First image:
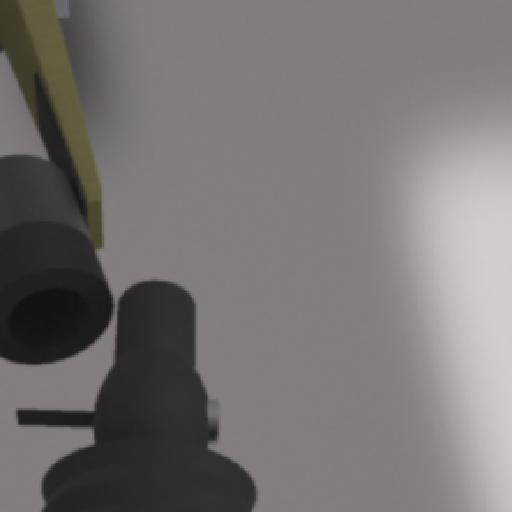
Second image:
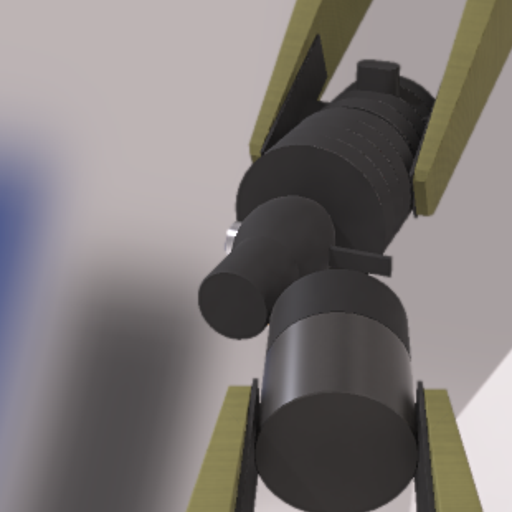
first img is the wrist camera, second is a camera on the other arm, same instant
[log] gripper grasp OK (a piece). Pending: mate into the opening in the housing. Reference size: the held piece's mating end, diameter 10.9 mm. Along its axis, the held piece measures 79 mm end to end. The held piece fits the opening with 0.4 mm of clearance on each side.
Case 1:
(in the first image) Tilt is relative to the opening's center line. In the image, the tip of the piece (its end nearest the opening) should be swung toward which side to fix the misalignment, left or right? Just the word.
left

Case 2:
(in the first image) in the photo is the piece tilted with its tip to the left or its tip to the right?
right

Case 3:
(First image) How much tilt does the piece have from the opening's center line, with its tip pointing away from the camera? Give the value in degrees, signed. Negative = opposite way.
-1
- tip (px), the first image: (156, 304)
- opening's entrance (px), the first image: (48, 318)
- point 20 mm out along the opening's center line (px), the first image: (84, 430)
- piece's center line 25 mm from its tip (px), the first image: (150, 460)
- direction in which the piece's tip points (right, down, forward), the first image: [0.03, -0.81, 0.58]
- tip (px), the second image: (231, 306)
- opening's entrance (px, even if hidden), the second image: (338, 327)
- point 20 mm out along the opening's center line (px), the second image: (340, 250)
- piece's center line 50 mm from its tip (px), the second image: (347, 177)
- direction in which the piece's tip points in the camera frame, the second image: [-0.32, 0.34, -0.88]
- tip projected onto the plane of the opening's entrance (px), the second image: (229, 318)
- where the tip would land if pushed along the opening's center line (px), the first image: (151, 290)

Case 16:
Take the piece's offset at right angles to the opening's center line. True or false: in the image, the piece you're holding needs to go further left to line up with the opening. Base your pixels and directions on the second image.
False

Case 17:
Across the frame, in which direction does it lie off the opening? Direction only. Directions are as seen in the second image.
left
